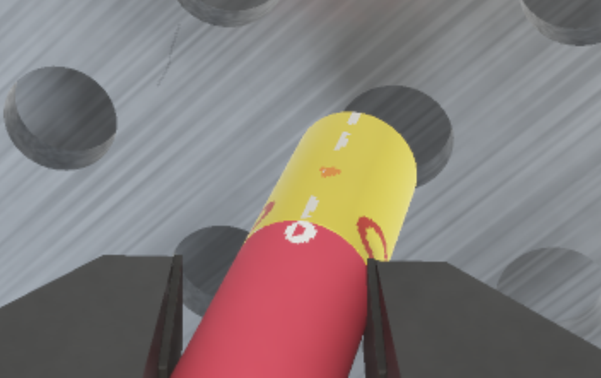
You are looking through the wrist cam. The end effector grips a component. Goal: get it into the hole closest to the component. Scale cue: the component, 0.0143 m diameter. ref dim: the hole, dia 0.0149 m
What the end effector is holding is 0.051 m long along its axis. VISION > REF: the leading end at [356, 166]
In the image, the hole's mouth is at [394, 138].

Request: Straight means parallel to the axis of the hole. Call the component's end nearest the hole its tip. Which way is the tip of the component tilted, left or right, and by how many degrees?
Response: Right, 10 degrees

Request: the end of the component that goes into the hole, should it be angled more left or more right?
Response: left

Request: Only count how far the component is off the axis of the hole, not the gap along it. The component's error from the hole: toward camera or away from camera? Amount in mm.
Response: Toward camera, 3.2 mm.
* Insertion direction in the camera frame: [0.09, -0.29, 0.95]

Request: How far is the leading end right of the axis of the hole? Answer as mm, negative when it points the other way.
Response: -4.4

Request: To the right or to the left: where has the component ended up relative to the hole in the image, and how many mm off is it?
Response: To the left, 4.4 mm
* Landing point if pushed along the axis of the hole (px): [360, 114]
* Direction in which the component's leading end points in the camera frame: [0.26, -0.28, 0.92]
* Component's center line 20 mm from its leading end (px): [314, 260]
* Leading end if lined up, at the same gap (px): [393, 193]
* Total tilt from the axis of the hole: 10°
